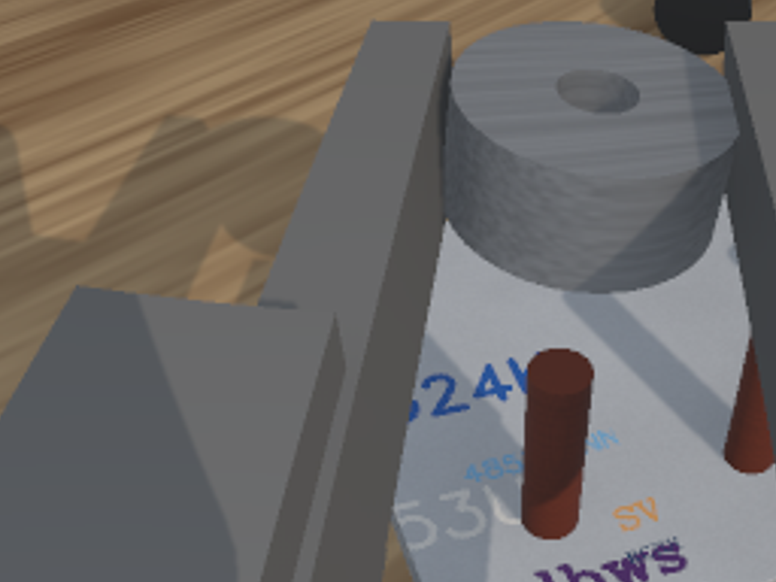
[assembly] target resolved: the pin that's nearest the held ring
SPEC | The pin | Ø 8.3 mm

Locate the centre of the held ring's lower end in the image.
(578, 202)
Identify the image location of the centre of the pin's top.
(560, 370)
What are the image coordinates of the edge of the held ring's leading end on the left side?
(442, 182)
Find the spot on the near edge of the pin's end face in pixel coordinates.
(558, 394)
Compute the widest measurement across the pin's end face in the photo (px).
67
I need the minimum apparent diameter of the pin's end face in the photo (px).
47
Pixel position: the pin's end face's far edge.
(562, 348)
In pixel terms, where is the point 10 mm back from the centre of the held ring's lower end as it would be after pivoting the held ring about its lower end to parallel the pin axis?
(584, 127)
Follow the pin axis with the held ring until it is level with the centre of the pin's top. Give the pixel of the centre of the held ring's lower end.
(566, 366)
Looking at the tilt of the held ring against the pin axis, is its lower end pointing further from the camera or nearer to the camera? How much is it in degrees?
0°
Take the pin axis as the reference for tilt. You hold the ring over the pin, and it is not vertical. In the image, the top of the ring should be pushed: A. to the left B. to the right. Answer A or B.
A
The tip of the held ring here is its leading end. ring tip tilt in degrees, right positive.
-4
